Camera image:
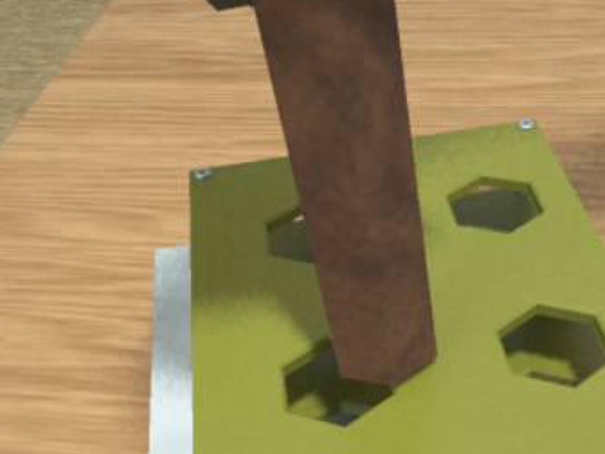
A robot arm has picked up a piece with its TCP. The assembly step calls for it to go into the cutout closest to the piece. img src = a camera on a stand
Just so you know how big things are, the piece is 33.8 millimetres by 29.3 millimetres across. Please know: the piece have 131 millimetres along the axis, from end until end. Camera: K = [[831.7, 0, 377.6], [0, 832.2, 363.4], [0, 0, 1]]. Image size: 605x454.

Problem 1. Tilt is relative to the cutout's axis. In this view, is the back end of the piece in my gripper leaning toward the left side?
Yes

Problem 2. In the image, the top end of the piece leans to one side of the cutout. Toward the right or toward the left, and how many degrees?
Toward the left, 4°

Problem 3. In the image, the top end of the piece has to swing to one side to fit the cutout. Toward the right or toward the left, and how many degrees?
Toward the right, 4°

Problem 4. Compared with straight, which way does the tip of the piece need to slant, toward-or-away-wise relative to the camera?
Away from the camera

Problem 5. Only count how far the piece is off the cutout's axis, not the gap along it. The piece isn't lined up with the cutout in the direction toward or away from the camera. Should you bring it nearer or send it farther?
Nearer

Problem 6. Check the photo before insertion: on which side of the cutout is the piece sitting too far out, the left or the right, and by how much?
The right, 15.3 mm
